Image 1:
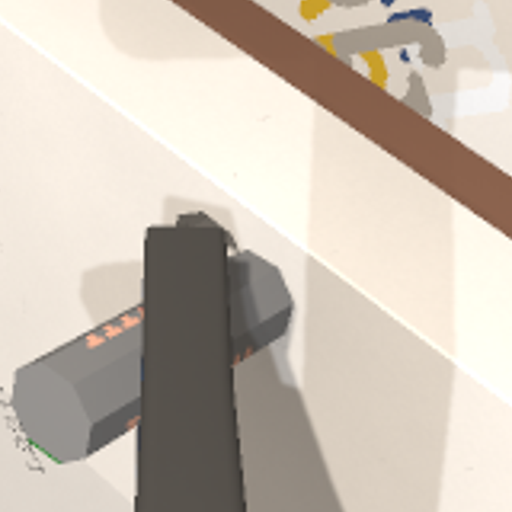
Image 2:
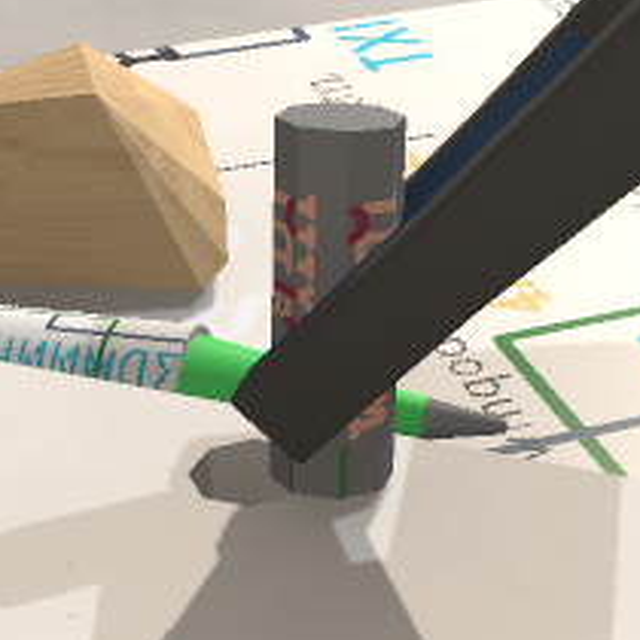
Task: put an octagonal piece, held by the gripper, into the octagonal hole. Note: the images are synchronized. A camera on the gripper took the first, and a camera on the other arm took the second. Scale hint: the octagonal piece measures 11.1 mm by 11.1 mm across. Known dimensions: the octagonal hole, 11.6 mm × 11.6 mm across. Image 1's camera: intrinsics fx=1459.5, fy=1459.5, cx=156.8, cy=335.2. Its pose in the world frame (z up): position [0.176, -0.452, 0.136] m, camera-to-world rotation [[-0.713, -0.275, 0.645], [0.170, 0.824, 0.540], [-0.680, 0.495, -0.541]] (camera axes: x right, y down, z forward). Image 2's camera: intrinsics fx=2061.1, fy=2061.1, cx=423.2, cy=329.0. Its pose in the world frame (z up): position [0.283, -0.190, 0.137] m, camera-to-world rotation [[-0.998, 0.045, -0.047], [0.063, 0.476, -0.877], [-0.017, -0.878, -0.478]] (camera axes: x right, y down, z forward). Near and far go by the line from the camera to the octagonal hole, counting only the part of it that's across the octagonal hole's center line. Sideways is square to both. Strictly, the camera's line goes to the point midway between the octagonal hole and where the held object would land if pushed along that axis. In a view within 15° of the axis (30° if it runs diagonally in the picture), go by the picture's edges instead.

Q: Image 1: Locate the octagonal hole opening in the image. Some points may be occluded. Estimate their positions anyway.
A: (208, 254)
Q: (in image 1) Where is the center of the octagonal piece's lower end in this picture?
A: (253, 296)
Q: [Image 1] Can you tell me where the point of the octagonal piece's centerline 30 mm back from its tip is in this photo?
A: (84, 394)
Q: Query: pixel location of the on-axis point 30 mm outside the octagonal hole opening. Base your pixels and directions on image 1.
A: (32, 378)
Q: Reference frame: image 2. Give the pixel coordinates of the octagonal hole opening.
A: (251, 471)
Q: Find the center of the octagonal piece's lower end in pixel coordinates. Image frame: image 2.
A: (331, 474)
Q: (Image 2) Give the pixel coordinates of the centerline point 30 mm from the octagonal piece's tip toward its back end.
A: (339, 172)
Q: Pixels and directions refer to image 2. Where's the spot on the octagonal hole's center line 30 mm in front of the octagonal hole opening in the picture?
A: (232, 192)
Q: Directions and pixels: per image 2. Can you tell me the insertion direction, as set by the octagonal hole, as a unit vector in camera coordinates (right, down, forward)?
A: [0.02, 0.88, 0.48]
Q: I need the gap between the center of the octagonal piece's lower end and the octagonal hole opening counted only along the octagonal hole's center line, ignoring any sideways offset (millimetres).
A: 1.2 mm
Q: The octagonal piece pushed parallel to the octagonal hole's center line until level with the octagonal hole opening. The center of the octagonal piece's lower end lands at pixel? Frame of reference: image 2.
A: (331, 484)
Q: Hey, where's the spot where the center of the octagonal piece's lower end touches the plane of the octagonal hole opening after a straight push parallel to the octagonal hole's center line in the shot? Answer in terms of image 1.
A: (259, 291)
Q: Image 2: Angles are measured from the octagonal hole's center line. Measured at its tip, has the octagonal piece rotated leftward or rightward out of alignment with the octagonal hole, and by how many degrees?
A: Leftward, 4°
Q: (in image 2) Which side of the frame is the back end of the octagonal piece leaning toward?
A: Right
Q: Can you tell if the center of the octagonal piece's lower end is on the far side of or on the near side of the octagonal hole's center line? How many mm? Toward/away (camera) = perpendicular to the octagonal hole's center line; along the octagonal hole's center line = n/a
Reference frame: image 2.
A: Near side, 3.2 mm
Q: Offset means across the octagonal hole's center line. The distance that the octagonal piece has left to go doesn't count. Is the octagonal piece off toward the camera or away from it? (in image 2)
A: toward
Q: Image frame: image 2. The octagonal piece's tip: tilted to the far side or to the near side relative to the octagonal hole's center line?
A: Near side
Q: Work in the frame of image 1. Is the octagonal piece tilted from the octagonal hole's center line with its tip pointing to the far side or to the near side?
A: Far side
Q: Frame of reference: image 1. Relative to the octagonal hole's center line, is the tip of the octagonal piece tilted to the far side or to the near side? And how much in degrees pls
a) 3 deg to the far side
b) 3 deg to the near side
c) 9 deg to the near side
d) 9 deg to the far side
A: d
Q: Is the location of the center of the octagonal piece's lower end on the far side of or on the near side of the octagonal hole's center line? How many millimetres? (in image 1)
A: Near side, 4.1 mm
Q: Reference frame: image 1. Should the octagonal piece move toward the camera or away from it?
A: away
